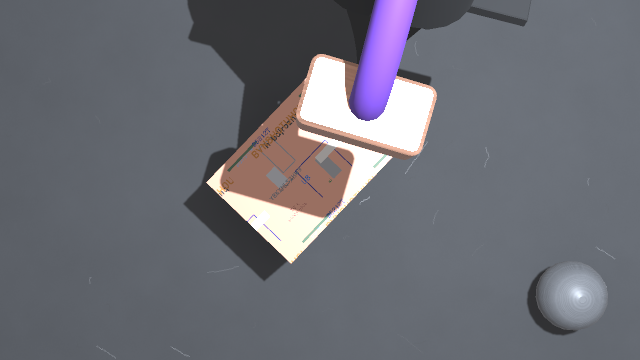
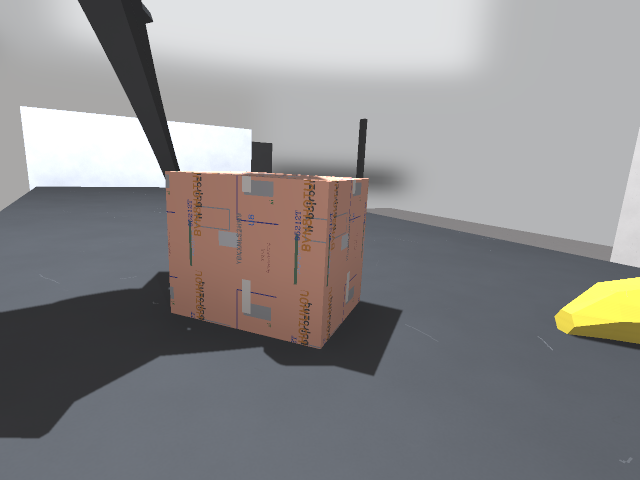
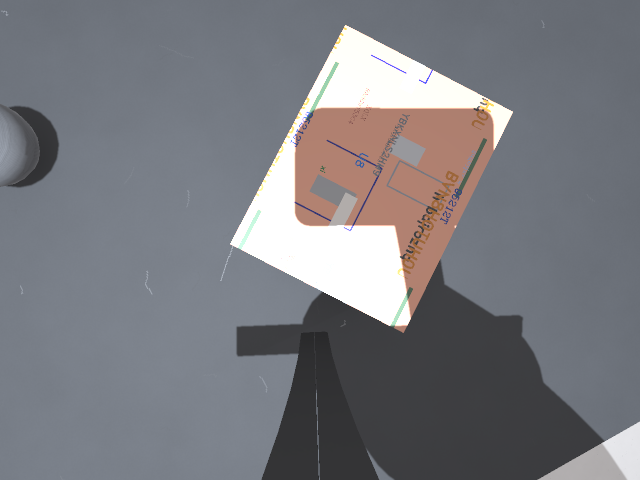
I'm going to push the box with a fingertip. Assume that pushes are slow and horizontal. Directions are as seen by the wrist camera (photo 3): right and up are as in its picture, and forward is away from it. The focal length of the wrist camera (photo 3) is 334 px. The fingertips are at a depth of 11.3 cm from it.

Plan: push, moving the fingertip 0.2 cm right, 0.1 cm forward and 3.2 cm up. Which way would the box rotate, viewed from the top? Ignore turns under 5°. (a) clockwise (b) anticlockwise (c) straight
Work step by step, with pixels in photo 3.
The push goes from (314, 338) to (320, 245).
In photo 3, it goes mostly up.
The center of mass is at (358, 195). Projected to the push's height, it's at (369, 181).
The push's line passes left of the center of mass.
Pushing up, left of the center of mass, turns it clockwise.
Answer: a

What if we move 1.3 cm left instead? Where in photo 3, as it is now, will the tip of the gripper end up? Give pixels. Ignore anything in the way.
(277, 338)

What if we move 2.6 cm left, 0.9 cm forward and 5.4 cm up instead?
(243, 184)

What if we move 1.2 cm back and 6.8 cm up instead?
(313, 125)
